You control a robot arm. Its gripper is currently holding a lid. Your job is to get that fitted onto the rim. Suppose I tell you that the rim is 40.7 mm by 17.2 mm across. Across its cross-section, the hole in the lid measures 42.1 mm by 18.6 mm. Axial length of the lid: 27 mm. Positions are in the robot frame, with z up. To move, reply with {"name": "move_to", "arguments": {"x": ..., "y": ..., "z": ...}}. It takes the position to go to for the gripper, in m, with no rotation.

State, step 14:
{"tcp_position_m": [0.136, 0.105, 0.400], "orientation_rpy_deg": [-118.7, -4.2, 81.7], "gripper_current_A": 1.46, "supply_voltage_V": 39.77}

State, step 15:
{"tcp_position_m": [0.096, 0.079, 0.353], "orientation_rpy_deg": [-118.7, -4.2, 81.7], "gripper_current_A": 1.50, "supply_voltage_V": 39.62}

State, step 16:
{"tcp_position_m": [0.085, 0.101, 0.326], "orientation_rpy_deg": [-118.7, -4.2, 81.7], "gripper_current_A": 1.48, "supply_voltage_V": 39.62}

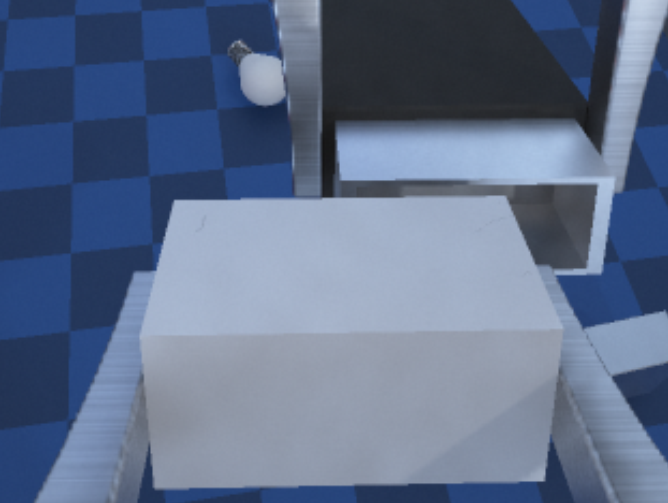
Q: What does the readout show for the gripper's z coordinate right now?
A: 0.326 m
